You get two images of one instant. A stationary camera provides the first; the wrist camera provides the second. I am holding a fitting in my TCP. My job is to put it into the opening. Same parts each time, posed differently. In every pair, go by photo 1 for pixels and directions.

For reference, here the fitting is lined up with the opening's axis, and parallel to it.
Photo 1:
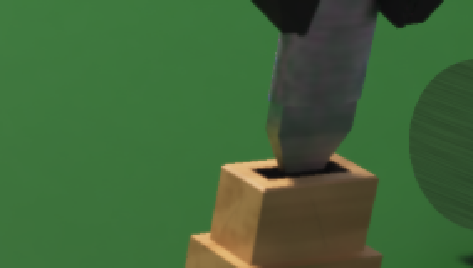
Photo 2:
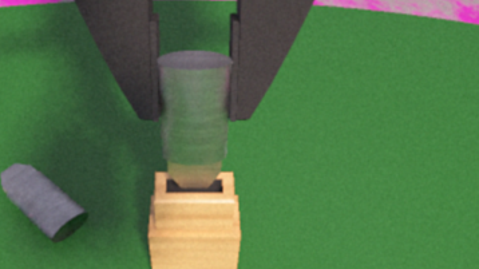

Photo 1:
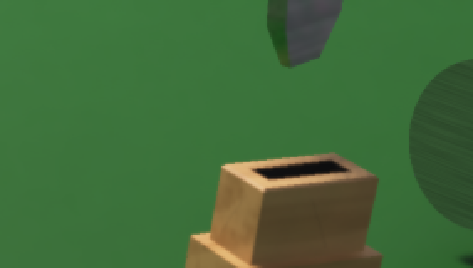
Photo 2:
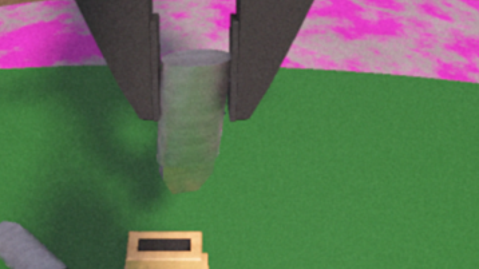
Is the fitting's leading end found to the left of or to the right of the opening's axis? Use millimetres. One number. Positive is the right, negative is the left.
-3
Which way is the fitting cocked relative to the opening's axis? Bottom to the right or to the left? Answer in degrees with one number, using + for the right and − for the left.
+5.2
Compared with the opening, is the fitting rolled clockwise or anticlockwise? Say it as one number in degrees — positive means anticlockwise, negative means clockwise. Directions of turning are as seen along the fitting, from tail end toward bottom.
+18.4
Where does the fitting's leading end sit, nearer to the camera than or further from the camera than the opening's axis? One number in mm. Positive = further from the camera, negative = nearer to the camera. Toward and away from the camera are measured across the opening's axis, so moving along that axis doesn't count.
-6
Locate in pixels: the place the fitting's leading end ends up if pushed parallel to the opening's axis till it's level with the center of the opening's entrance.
[278, 179]

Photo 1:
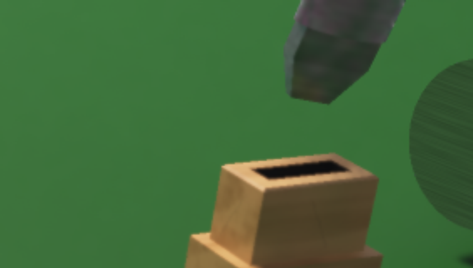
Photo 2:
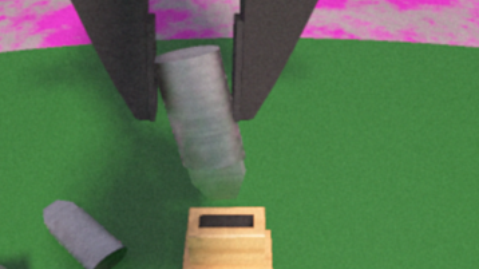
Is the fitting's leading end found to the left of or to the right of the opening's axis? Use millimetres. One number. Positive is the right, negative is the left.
-1
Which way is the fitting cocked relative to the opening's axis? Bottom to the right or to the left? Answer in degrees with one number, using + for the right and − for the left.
-13.9
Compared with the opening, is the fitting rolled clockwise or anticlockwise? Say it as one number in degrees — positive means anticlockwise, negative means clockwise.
-7.0
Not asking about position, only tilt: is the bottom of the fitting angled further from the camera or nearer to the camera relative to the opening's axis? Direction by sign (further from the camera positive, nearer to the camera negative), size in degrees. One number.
0.0
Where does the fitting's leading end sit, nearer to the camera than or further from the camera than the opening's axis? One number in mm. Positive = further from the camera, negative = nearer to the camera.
+1
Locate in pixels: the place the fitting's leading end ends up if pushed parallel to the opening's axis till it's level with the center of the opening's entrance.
[294, 166]
